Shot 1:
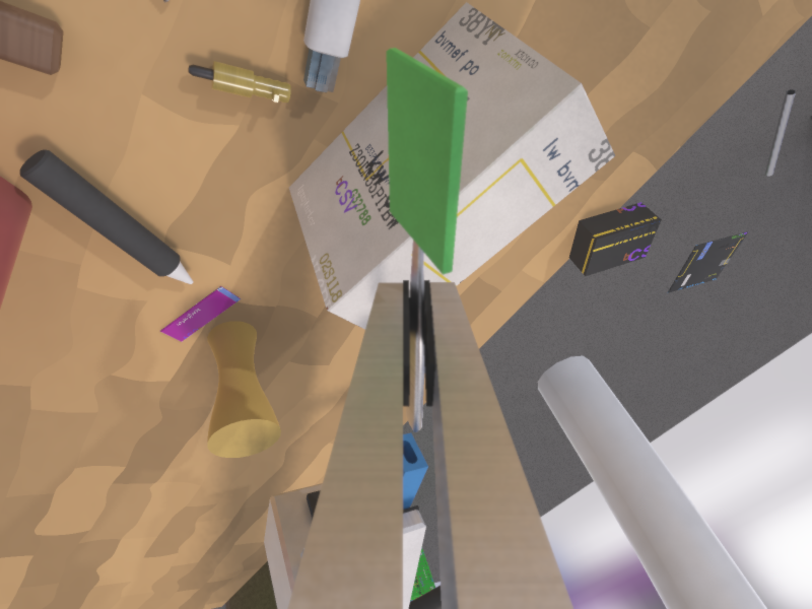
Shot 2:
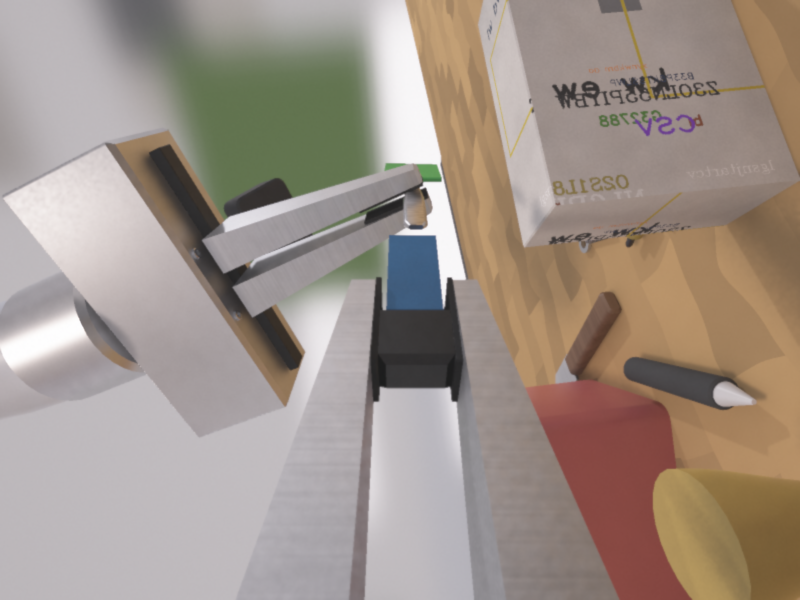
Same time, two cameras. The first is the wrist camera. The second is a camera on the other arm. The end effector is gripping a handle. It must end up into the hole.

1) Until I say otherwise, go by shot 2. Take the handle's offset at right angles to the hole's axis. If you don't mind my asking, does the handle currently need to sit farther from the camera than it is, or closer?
closer
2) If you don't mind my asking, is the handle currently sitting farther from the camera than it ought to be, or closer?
farther
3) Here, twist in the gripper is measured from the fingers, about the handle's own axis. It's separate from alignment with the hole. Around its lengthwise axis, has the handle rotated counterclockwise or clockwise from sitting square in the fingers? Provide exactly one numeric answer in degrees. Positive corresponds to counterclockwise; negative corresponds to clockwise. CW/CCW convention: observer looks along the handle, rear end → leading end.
24
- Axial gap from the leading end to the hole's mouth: 0.0131 m
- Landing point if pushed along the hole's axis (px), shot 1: (404, 448)
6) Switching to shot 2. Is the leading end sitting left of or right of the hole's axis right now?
Right
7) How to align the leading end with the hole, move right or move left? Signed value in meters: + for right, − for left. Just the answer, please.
-0.0016
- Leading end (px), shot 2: (416, 227)
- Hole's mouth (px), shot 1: (408, 451)
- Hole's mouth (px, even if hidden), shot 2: (412, 247)
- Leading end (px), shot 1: (413, 426)
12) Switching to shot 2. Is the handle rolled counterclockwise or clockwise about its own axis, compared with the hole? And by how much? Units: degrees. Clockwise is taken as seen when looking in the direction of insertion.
1° counterclockwise
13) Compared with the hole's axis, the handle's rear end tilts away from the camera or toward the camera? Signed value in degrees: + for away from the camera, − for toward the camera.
15
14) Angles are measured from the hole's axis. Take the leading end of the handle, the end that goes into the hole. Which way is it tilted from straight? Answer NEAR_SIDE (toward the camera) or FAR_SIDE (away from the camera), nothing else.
NEAR_SIDE
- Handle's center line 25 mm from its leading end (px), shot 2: (414, 208)
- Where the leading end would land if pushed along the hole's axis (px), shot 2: (417, 248)
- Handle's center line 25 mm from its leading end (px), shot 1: (414, 381)
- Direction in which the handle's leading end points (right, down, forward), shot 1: [0.00, 0.75, 0.66]
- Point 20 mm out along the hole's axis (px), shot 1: (422, 416)
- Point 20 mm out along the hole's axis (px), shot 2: (411, 215)
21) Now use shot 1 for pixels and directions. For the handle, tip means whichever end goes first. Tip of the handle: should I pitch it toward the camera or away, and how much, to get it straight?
Toward, 10°
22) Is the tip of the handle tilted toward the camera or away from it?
away
